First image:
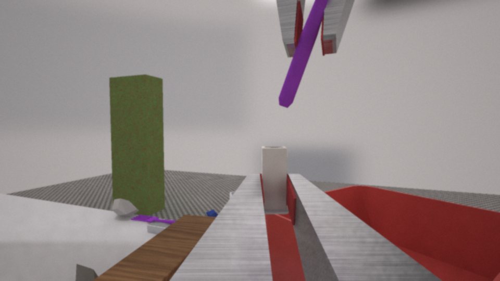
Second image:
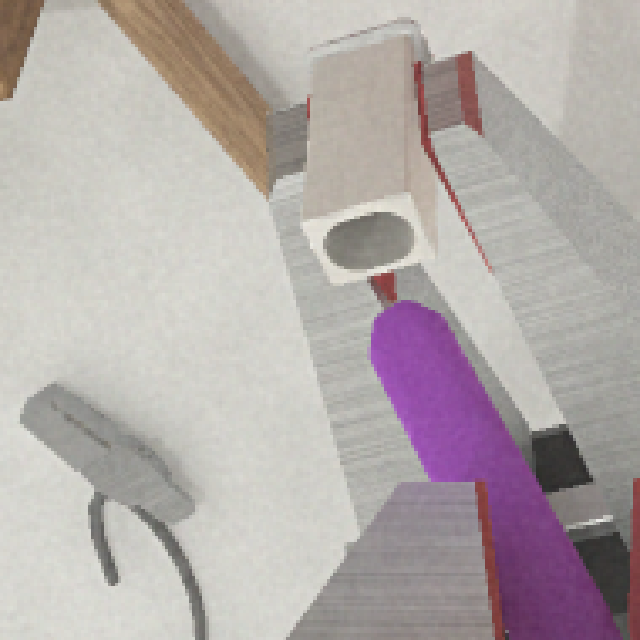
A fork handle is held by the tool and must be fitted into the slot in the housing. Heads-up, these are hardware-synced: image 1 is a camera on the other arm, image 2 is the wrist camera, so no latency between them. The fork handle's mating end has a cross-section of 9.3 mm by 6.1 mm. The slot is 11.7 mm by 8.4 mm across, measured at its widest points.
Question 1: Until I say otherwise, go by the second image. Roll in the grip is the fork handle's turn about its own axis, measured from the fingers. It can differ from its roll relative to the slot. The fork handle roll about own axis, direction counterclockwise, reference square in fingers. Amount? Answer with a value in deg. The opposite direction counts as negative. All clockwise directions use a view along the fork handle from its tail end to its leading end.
+25
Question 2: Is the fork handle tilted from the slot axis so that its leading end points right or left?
Left
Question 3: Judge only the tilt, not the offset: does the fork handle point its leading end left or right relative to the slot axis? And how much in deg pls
Left, 20°
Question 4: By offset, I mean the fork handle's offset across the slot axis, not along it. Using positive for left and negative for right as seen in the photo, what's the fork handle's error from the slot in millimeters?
-3.1 mm
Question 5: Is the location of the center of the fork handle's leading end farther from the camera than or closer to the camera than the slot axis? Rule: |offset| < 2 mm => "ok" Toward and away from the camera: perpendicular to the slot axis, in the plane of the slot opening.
Closer
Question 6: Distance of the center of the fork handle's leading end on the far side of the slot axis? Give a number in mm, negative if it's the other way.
-9.5
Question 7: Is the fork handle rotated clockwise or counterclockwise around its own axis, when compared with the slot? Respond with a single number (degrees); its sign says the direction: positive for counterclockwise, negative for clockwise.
+5
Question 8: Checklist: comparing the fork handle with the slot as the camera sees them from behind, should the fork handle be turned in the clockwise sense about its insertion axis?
Yes
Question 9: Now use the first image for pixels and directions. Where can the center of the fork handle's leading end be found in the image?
(283, 106)
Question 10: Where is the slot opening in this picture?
(273, 146)
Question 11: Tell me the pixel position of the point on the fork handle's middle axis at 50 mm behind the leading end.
(313, 24)
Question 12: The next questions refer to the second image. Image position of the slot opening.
(369, 242)
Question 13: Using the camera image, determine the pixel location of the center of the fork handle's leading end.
(395, 317)
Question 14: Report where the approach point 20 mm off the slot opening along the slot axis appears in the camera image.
(366, 352)
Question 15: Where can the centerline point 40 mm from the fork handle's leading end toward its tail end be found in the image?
(543, 593)
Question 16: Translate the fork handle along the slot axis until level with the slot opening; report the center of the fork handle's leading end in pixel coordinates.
(396, 181)
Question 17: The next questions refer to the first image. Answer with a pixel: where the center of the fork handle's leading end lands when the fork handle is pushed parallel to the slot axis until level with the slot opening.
(283, 145)
